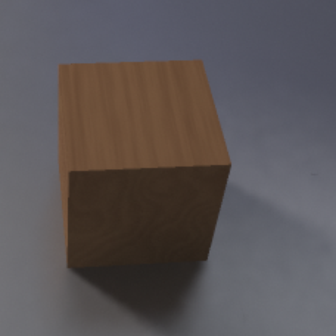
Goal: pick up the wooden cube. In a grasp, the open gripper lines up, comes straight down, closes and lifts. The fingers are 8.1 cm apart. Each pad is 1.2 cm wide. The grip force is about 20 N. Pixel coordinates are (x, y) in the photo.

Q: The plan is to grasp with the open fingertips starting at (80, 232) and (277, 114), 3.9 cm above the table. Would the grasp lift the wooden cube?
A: No.
